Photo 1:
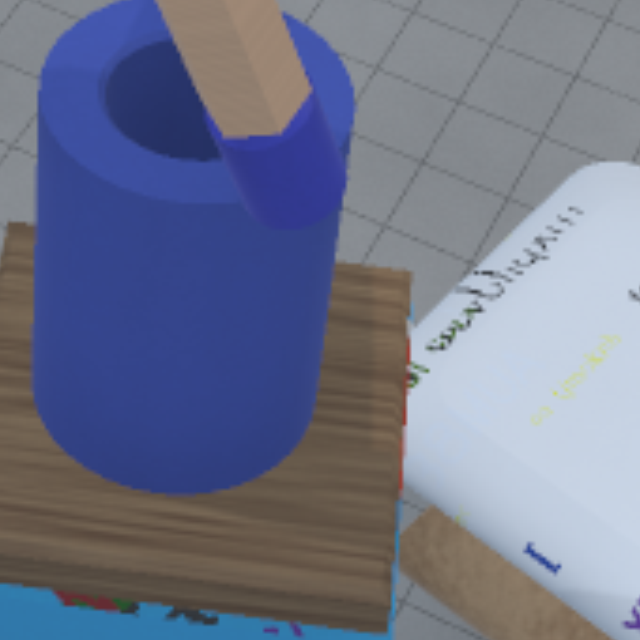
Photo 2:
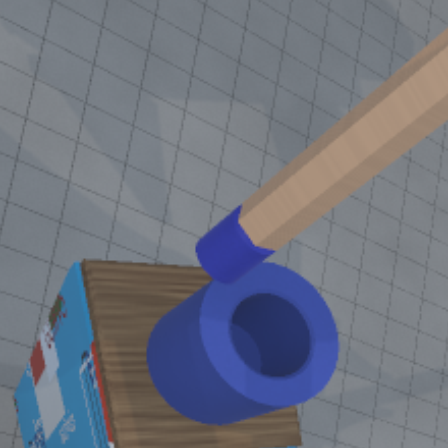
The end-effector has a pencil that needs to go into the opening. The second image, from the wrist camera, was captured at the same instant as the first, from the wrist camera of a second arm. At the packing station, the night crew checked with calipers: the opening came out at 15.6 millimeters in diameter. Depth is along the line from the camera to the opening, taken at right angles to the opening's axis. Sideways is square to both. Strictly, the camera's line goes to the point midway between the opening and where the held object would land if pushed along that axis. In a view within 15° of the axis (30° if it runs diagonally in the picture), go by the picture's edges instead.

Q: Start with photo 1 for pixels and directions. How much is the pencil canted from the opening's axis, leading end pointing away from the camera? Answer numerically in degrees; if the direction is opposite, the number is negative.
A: 13
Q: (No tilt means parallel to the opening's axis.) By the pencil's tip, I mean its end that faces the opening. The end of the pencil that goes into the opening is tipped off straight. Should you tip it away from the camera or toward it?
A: toward
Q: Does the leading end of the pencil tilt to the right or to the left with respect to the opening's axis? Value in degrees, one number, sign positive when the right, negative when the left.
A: 17
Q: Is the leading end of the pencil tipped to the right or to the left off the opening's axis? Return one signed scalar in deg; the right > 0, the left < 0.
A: 17
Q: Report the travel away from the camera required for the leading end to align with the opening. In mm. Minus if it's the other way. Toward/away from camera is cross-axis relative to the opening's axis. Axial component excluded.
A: 12
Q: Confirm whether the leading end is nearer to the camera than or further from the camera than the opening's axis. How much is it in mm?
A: Nearer, 12 mm
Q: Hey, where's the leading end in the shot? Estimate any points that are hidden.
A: (296, 190)
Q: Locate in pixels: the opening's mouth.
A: (196, 92)
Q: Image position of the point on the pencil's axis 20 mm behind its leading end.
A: (234, 45)
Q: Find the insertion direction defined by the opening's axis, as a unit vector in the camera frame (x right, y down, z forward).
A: [-0.04, 0.76, 0.64]
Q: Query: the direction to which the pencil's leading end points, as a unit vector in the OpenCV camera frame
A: [0.29, 0.60, 0.75]
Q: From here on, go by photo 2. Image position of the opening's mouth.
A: (273, 334)
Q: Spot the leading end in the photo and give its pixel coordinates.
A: (215, 262)
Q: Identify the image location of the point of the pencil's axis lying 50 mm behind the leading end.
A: (408, 106)
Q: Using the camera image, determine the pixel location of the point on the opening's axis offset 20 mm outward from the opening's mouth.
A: (317, 313)
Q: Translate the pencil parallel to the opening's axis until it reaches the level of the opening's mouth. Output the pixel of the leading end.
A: (212, 265)
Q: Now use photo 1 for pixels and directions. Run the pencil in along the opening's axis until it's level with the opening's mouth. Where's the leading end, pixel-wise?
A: (295, 204)
